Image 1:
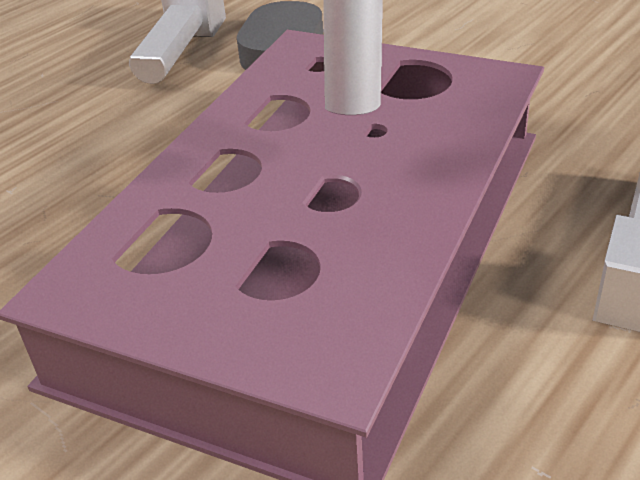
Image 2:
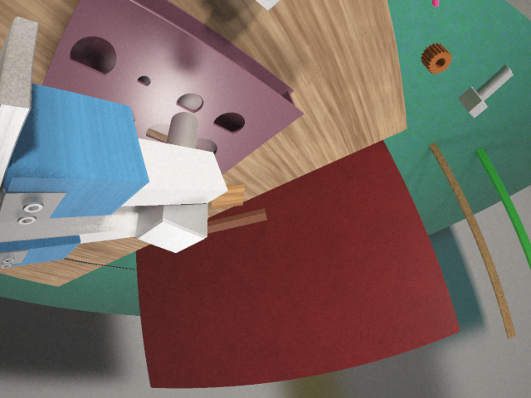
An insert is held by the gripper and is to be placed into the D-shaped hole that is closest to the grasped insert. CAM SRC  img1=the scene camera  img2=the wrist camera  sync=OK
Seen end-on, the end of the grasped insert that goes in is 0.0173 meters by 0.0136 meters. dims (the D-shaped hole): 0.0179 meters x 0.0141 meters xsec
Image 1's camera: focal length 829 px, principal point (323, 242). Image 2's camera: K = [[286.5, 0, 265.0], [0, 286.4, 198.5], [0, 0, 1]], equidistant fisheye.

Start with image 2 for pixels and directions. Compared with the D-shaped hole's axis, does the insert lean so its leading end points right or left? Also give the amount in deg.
Right, 8°
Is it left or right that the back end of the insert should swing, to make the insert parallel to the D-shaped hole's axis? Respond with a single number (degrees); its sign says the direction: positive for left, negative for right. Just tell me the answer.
-8
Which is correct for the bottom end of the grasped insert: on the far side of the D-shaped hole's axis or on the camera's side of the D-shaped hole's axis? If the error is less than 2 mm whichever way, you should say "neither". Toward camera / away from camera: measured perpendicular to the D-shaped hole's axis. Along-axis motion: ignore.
Camera's side
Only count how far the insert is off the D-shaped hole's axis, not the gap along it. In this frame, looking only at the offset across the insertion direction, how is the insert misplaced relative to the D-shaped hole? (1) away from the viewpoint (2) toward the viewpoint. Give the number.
2
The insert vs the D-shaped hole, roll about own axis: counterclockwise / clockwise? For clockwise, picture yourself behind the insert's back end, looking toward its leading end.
Clockwise
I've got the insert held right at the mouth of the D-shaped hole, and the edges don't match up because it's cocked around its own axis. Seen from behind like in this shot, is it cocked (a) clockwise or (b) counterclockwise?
a
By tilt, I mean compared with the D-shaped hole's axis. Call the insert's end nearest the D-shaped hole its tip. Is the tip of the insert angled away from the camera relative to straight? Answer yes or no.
yes
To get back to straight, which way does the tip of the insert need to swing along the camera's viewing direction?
Toward the camera
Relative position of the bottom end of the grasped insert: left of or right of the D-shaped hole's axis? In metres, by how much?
Left, 0.004 m
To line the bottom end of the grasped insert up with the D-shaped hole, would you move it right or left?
Right
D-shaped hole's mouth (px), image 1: (330, 192)
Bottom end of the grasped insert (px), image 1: (351, 104)
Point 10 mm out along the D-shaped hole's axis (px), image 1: (328, 166)
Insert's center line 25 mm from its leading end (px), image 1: (351, 20)
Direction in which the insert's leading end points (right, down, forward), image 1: [0.02, 0.86, 0.51]
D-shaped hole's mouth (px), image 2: (189, 103)
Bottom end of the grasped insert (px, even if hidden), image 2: (184, 122)
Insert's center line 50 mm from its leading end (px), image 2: (175, 186)
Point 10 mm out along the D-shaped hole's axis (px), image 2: (190, 113)
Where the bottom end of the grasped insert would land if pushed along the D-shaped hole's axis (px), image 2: (183, 94)
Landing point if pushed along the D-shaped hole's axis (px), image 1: (354, 180)
